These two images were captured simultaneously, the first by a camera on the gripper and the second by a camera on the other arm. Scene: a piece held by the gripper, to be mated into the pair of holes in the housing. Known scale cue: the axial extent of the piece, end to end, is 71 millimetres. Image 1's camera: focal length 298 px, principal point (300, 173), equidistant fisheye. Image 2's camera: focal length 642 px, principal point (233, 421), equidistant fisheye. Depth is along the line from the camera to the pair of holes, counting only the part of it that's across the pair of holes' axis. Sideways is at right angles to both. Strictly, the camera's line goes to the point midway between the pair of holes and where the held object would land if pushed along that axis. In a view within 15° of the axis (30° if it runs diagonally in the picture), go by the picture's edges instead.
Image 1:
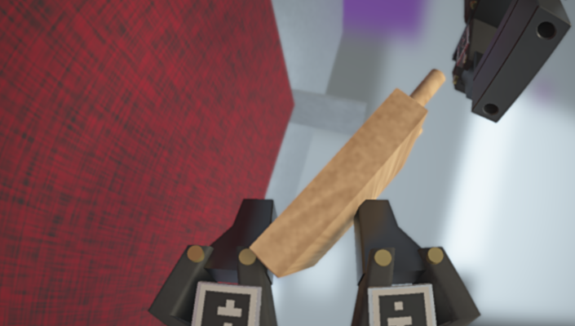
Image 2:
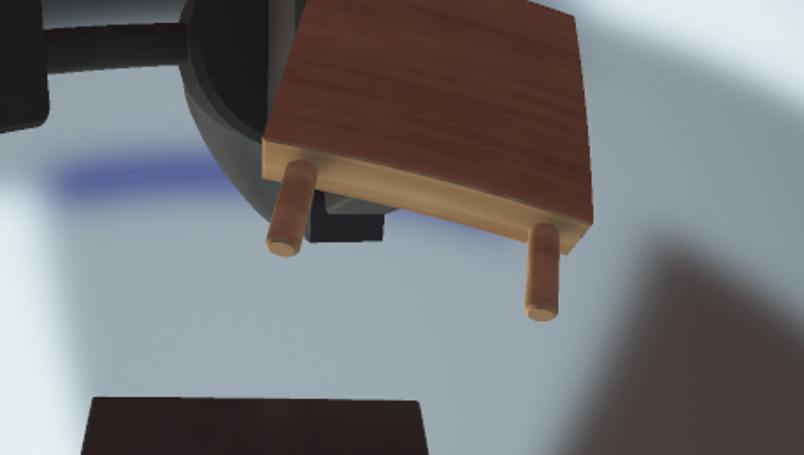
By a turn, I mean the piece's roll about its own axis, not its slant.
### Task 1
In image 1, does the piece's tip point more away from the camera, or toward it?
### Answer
away
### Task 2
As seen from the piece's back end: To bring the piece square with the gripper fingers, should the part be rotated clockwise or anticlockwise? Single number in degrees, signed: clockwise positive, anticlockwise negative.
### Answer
+12
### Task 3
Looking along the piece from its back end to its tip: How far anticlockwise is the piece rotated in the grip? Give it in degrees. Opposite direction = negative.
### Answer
+12
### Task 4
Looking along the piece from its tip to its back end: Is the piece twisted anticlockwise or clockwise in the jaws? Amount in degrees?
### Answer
clockwise, 12°
